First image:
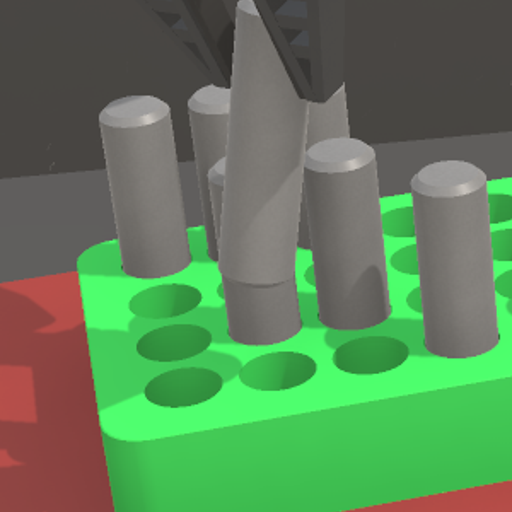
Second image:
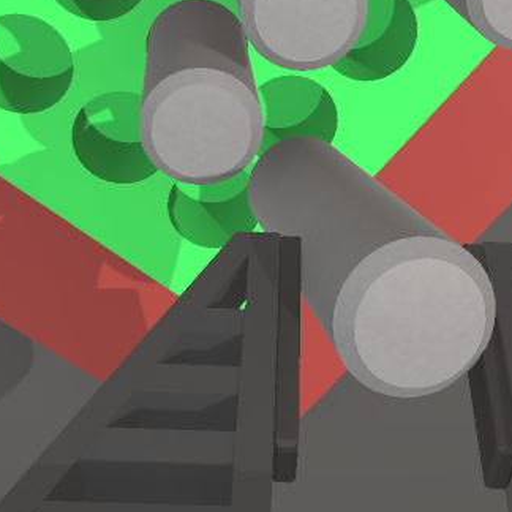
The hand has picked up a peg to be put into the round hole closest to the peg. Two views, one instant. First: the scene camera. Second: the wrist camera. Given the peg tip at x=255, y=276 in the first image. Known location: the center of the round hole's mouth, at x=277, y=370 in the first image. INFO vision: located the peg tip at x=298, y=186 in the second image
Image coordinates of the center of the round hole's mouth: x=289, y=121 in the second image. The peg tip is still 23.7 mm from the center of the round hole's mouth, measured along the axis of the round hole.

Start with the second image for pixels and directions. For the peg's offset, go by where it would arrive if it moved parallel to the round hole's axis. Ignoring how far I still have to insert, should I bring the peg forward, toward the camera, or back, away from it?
I should bring it forward.
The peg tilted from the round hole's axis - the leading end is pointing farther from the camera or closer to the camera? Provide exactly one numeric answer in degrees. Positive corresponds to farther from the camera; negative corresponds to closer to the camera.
9
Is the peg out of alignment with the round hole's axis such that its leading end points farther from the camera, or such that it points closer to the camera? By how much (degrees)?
9 degrees farther
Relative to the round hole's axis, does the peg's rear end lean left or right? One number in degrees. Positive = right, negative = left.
7
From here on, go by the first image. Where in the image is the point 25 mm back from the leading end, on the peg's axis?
x=264, y=164
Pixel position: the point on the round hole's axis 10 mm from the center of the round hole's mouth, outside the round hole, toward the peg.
x=272, y=330
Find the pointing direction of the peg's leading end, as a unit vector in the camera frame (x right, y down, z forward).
[-0.12, 0.93, 0.36]
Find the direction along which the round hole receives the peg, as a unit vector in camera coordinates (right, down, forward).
[0.05, 0.89, 0.46]
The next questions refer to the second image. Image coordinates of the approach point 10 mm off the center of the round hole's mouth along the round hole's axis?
x=295, y=142
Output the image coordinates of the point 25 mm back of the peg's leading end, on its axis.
x=335, y=228
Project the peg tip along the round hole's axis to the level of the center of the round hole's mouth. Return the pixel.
x=284, y=133
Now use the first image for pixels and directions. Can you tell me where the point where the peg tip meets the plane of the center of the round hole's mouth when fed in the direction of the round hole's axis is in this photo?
x=268, y=373
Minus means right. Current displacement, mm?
2 mm
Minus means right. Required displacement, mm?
-2 mm
